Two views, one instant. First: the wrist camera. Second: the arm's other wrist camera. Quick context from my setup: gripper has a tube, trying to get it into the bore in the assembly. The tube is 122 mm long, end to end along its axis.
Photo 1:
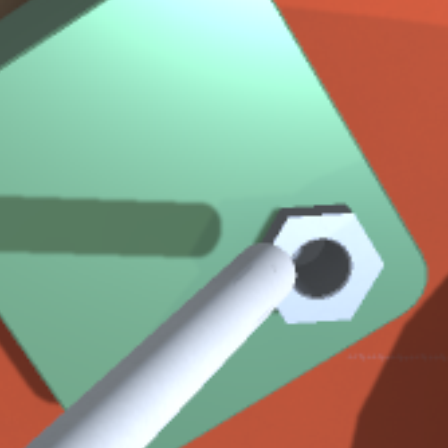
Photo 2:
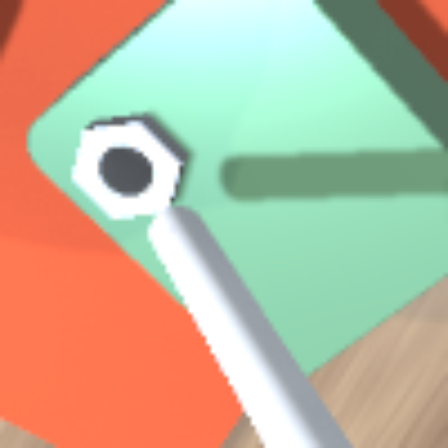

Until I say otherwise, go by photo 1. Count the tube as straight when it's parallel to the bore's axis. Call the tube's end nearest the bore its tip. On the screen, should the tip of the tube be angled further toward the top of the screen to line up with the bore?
Yes

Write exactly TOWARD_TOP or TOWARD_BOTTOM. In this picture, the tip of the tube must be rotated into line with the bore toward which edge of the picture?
TOWARD_TOP

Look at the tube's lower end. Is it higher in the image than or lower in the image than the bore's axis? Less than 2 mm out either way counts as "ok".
Higher

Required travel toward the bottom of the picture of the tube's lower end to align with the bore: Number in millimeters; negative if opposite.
4.1

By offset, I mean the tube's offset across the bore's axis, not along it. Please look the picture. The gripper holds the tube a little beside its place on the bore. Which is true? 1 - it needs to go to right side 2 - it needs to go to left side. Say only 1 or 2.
1

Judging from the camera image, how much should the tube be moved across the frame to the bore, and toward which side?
10.2 mm toward the right
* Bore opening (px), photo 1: x=320, y=269
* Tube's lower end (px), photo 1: x=265, y=273
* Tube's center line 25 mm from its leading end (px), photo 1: x=202, y=334
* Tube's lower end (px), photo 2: x=177, y=231
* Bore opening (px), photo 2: x=126, y=171
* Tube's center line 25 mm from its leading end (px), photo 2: x=224, y=308
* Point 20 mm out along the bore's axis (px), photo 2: x=80, y=230
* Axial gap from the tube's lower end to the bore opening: 13.3 mm
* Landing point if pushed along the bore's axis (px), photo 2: x=201, y=192
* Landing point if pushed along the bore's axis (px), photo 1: x=241, y=238

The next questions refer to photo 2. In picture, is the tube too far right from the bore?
Yes
